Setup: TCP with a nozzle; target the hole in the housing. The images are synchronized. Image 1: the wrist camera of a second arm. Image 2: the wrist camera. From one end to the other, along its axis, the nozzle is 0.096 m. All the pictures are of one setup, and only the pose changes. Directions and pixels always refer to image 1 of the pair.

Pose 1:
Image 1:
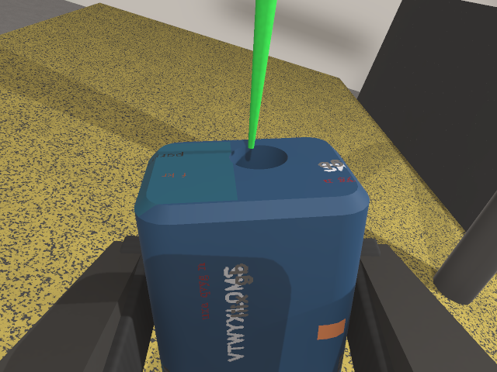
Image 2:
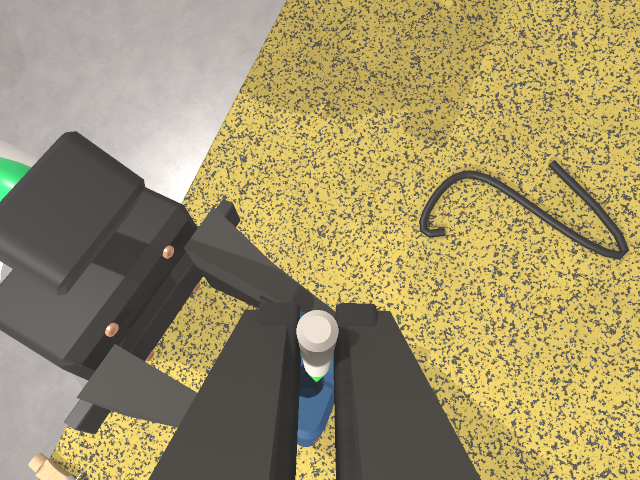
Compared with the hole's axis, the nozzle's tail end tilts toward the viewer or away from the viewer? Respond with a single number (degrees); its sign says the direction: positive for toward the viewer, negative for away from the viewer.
-1
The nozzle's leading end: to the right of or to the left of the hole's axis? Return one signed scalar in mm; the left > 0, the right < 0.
+1.4
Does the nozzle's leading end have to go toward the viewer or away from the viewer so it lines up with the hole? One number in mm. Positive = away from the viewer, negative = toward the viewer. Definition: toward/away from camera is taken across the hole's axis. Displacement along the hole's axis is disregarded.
-2.5
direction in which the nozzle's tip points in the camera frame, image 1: [-0.09, 0.88, 0.46]

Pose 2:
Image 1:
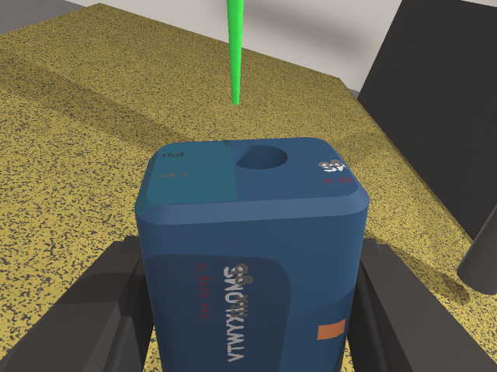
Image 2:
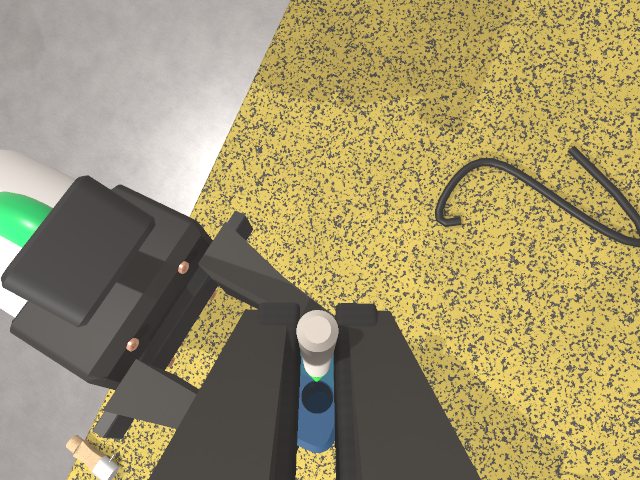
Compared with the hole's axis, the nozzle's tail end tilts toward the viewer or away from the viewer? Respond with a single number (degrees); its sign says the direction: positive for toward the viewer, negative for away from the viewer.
-2
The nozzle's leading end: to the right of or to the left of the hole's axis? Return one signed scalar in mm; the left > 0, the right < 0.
+3.9
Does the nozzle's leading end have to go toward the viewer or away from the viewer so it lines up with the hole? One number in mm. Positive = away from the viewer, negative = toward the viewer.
+2.0
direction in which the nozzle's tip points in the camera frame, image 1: [-0.01, 0.89, 0.45]

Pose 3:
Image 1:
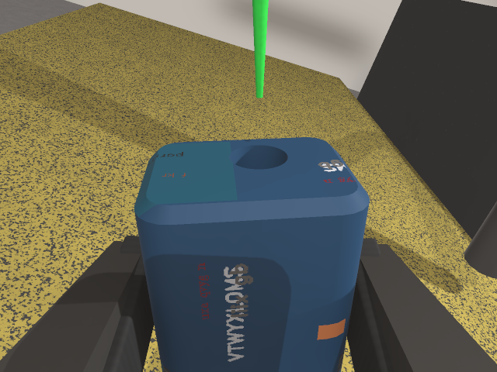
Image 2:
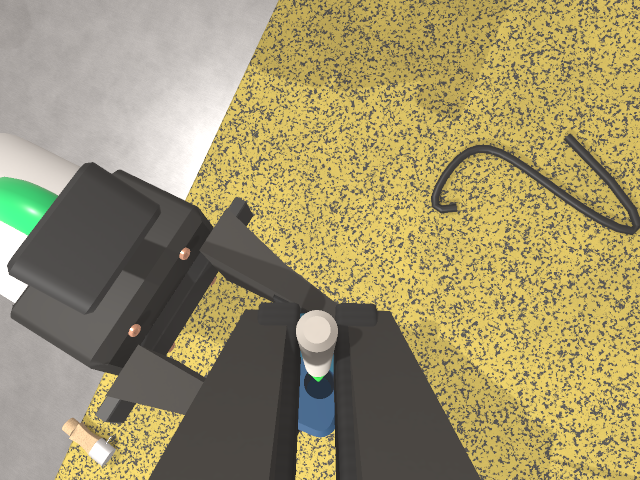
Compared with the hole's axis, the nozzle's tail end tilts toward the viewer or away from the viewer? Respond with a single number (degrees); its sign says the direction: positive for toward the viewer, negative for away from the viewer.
0
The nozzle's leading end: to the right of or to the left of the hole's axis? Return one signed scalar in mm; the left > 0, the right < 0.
-0.1
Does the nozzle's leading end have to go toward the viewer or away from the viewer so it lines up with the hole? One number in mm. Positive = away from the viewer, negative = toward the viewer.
+0.5
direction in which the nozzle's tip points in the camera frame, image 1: [0.00, 0.87, 0.48]

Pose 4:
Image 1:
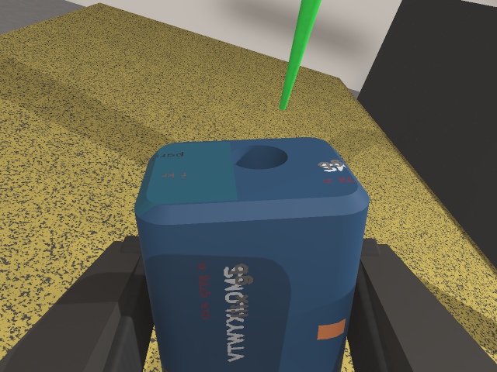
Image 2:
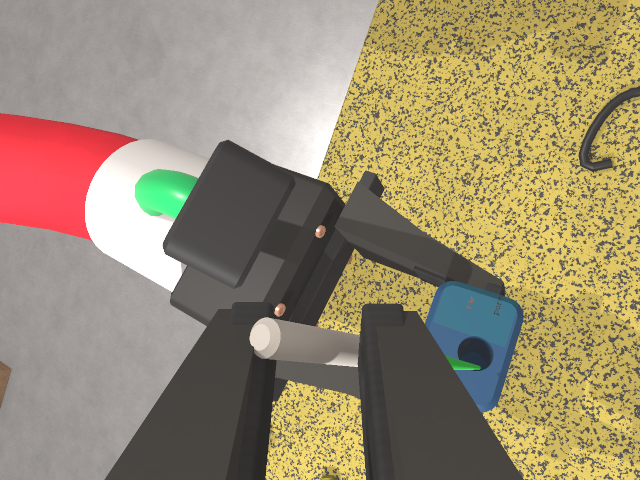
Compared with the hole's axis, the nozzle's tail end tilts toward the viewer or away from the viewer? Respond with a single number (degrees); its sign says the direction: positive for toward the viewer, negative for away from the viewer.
+16
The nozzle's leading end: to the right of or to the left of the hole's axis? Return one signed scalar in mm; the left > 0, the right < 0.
-4.0
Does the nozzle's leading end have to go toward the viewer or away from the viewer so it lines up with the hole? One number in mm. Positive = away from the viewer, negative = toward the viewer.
-2.7
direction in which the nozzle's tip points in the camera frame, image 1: [-0.16, 0.69, 0.70]
